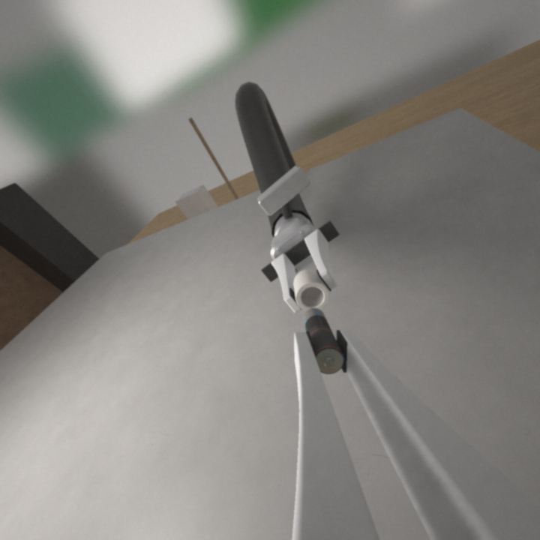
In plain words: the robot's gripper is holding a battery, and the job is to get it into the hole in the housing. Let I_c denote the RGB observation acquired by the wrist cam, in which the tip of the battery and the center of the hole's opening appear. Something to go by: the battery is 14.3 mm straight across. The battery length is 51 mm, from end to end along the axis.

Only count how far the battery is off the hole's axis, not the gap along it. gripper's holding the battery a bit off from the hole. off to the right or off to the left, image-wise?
to the left
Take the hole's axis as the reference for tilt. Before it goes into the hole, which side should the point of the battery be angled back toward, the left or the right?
It should be angled back toward the right.
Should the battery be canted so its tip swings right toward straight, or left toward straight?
Right
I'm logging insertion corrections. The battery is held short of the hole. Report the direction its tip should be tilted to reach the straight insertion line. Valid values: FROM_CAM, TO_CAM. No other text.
TO_CAM
